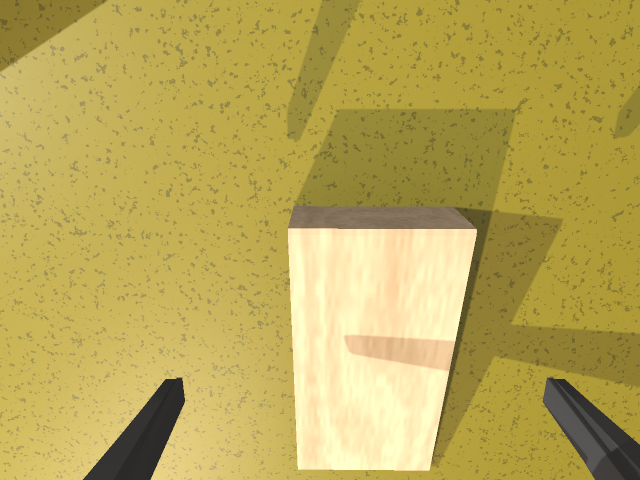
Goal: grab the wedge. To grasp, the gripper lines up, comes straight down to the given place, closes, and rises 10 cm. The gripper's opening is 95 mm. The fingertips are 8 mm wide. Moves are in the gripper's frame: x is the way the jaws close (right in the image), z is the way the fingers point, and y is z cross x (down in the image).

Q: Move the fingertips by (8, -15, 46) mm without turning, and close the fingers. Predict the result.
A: It's held firmly, and lifts cleanly.
